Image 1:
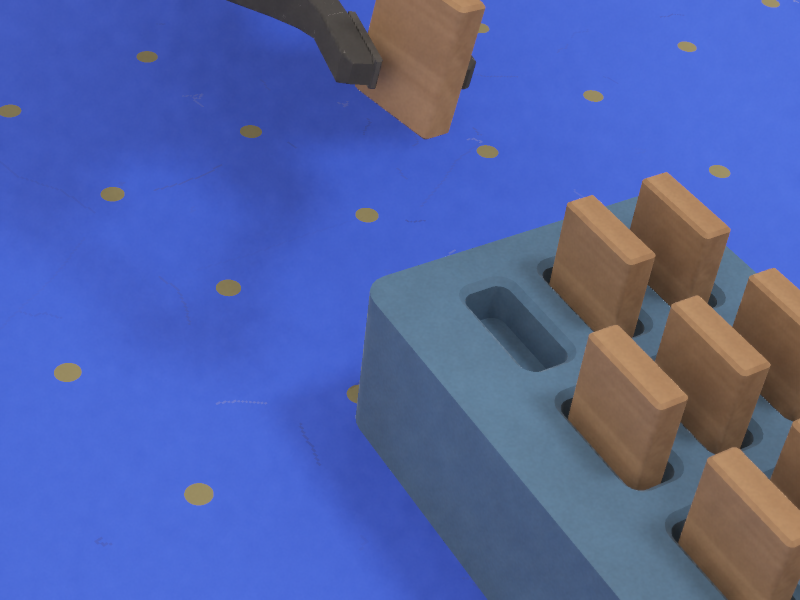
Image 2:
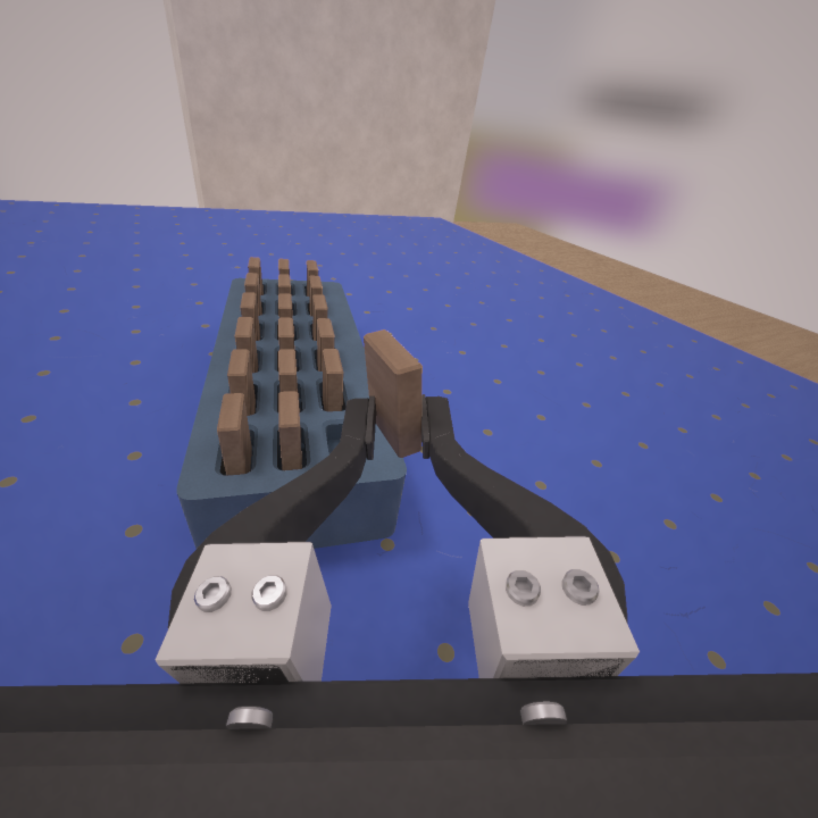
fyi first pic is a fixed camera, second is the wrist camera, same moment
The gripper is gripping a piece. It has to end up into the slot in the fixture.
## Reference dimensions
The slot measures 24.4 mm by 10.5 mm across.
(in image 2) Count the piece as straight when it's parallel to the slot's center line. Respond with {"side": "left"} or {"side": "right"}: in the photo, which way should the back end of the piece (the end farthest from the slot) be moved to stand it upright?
{"side": "right"}
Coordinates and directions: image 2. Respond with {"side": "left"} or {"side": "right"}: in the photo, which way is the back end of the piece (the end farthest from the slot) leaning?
{"side": "left"}
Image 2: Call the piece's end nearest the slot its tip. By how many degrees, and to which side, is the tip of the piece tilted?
9° to the right
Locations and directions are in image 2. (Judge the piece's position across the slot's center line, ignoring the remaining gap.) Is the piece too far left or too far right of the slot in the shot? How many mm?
Right, 18 mm
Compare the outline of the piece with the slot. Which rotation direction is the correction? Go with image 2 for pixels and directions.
Clockwise
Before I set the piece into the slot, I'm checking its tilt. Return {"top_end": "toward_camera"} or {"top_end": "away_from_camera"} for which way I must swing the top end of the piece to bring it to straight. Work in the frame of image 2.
{"top_end": "away_from_camera"}
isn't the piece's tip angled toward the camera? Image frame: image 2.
no
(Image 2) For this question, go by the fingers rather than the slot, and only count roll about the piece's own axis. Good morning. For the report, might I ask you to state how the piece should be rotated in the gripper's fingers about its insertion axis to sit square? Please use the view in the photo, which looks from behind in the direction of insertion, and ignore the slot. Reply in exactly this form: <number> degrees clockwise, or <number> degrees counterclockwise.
25 degrees clockwise
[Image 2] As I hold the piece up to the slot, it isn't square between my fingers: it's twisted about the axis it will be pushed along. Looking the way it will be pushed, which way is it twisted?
Counterclockwise
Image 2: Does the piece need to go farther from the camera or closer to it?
Farther from the camera, by 30 mm.
